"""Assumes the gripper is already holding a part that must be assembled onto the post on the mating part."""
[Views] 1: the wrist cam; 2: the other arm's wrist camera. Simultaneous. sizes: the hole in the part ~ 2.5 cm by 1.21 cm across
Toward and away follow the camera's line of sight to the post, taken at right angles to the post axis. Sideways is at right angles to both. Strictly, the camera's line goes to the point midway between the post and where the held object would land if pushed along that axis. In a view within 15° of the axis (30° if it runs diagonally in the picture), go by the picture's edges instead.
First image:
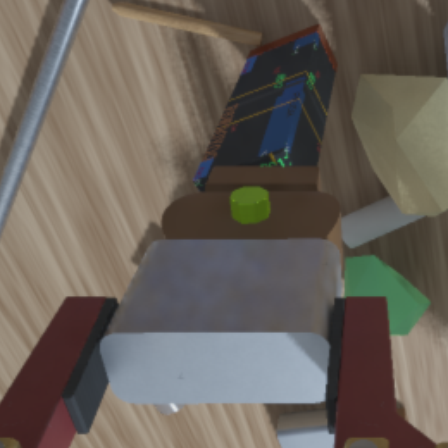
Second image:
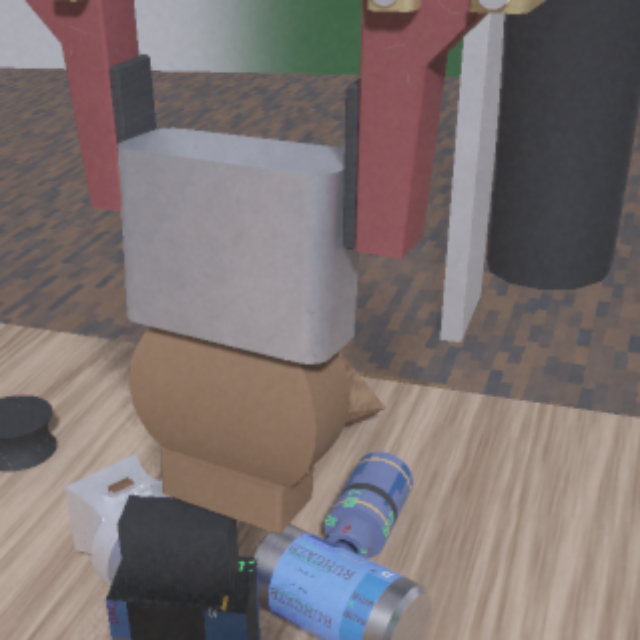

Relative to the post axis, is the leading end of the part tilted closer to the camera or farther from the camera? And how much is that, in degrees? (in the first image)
farther, 3°

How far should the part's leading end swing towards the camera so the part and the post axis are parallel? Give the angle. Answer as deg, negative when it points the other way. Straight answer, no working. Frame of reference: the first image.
3

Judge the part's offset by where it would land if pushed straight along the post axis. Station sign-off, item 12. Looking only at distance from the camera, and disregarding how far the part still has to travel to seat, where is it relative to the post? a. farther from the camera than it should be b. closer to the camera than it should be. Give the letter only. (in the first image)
b

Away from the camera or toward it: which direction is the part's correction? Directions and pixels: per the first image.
Away from the camera.

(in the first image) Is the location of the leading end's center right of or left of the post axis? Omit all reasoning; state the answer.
right

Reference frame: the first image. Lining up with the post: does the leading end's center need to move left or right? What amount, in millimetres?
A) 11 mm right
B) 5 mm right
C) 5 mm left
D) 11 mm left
C

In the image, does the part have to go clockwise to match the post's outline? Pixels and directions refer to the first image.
No.

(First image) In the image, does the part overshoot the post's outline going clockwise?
Yes.
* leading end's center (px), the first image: (268, 192)
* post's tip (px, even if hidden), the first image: (242, 221)
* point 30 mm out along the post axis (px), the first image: (220, 288)
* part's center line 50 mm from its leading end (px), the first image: (238, 301)
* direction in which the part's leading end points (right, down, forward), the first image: [-0.01, -0.58, 0.82]
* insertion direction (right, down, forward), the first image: [0.01, -0.62, 0.78]
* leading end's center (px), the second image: (236, 495)
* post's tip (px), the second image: (176, 513)
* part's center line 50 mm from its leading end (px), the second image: (237, 269)
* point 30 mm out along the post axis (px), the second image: (165, 387)
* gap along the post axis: 1 mm
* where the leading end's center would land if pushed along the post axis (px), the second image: (236, 498)
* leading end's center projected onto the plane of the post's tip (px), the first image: (269, 190)

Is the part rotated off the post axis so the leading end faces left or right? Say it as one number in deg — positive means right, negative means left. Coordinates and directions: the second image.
-3
